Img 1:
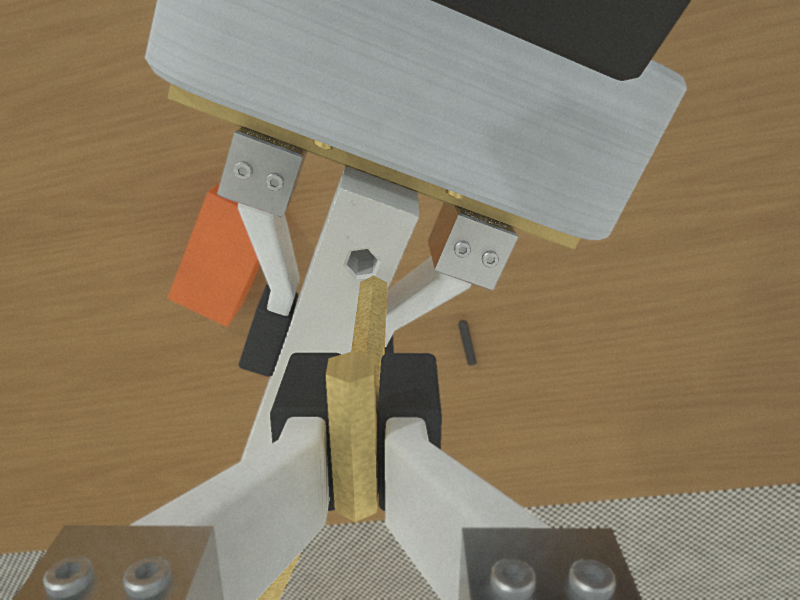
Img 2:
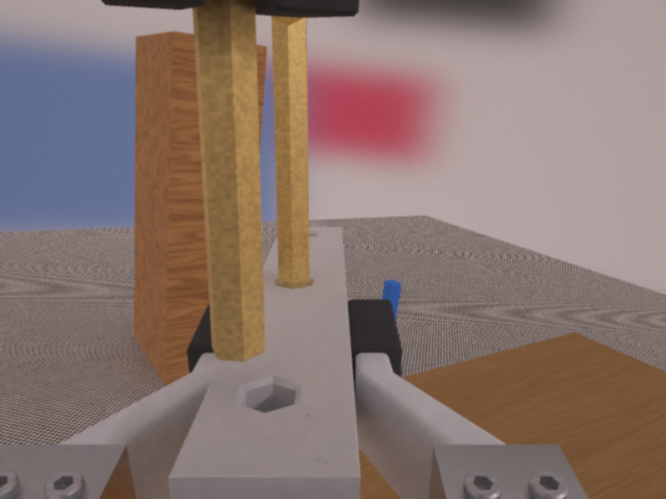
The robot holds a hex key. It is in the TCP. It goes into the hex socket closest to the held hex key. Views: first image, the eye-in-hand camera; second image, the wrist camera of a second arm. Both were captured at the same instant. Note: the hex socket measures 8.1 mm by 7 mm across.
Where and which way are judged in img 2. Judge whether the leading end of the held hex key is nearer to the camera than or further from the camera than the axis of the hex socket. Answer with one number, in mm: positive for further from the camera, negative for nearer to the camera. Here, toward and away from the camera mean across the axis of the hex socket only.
3.7

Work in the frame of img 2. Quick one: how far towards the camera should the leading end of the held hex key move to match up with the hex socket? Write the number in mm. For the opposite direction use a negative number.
3.7

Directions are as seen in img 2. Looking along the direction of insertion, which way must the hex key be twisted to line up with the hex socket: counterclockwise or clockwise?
clockwise

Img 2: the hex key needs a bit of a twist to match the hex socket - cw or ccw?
cw
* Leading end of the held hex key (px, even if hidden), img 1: (373, 288)
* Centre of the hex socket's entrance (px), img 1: (361, 263)
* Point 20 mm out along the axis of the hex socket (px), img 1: (356, 304)
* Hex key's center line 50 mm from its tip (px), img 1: (362, 419)
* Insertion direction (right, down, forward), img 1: [0.01, -0.50, 0.86]
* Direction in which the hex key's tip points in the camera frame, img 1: [0.01, -0.49, 0.87]
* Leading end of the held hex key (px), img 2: (238, 351)
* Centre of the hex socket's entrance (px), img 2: (269, 393)
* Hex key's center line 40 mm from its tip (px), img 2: (225, 45)
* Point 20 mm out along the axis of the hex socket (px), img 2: (264, 251)
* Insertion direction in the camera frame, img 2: [0.00, 0.97, 0.25]
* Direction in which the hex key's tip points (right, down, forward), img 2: [-0.01, 0.96, 0.26]
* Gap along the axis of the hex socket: 4.7 mm
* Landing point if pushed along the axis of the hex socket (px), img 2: (240, 382)
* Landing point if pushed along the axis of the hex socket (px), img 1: (374, 279)

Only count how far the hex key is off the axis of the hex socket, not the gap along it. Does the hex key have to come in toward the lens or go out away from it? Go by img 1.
in

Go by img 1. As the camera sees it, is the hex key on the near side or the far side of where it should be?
the far side
